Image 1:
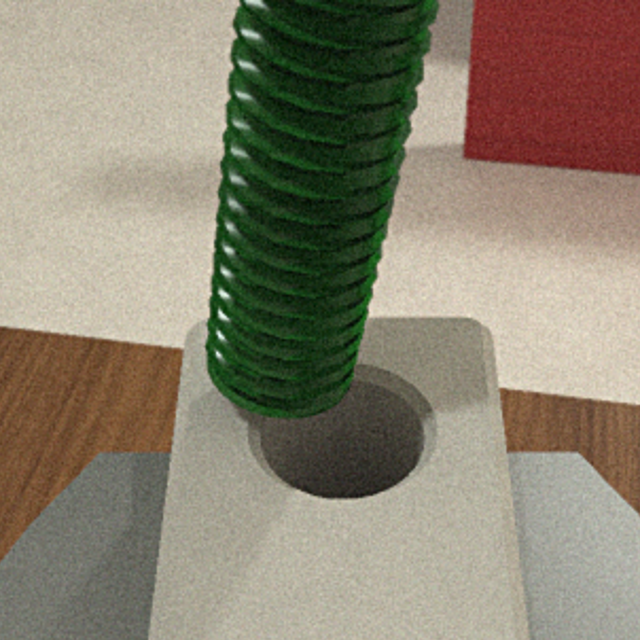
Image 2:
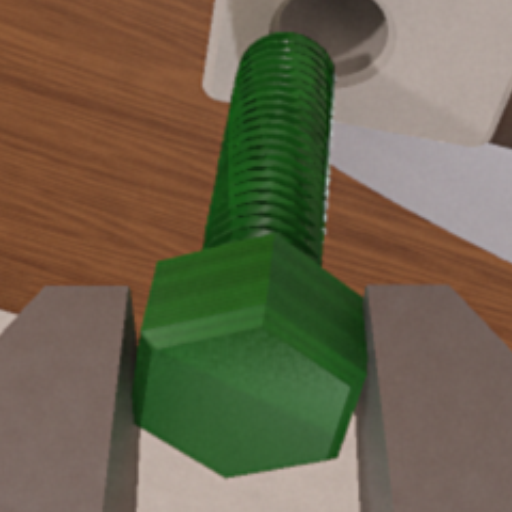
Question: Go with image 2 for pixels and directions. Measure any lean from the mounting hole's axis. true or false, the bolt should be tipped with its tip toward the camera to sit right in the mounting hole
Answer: true
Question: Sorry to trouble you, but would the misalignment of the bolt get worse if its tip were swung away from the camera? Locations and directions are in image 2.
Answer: Yes
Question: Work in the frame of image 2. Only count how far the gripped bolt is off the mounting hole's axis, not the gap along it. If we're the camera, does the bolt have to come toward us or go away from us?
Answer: toward us
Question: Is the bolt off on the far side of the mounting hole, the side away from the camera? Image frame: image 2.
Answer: Yes
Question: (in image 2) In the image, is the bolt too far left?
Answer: Yes
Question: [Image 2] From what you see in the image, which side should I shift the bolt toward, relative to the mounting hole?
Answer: The right
